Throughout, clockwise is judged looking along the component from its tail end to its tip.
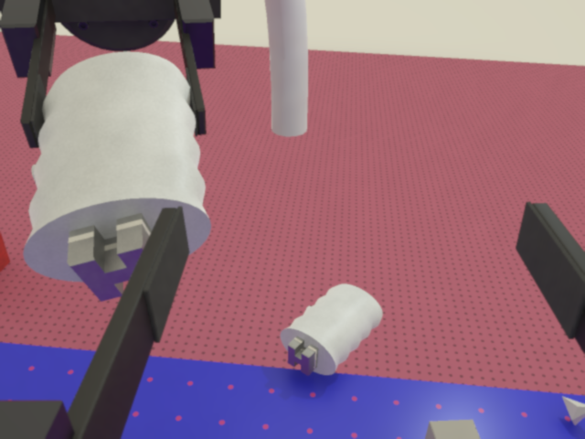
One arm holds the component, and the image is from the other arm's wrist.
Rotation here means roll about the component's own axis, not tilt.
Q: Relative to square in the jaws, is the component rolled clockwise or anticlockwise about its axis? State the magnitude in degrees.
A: Clockwise, 13.7 deg
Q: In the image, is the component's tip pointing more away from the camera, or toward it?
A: Toward
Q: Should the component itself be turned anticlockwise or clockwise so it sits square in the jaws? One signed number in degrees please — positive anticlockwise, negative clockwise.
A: 13.7
